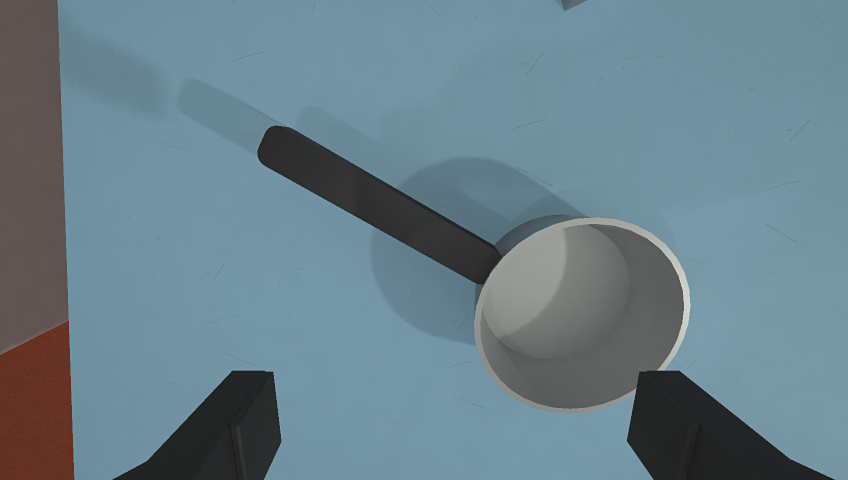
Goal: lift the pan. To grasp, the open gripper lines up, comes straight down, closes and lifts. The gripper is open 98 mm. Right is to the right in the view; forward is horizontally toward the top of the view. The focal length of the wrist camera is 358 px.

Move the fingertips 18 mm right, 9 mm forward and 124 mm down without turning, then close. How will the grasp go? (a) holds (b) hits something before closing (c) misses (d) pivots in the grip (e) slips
d
